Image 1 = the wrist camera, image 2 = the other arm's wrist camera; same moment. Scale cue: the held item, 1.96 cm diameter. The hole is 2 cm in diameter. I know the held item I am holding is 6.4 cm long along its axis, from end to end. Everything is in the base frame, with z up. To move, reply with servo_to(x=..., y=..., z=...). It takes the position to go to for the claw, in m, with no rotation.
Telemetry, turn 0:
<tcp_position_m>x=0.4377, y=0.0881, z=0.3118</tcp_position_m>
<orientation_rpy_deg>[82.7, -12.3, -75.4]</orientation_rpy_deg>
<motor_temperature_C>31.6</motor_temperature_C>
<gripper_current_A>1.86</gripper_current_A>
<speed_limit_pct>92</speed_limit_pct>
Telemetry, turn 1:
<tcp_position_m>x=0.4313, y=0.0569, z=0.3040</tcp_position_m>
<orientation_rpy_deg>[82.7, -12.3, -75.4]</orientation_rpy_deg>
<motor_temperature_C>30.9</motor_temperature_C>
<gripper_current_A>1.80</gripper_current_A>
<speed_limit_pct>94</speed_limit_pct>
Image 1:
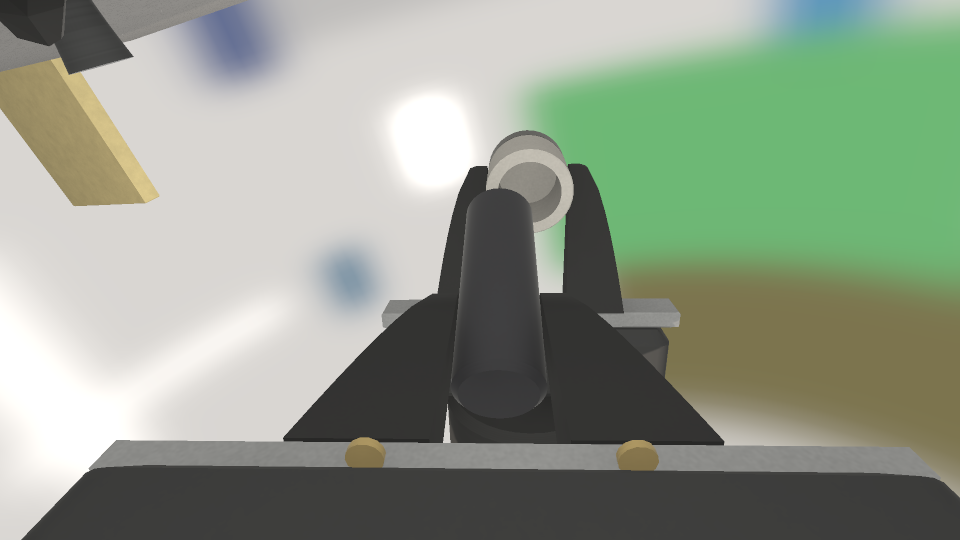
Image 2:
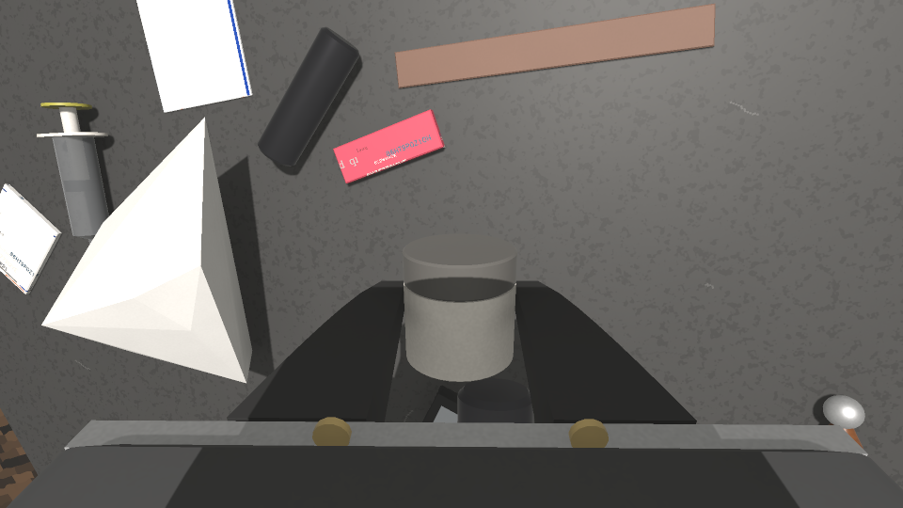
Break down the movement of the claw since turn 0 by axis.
x=-0.0064, y=-0.0312, z=-0.0078
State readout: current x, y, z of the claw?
x=0.4313, y=0.0569, z=0.3040
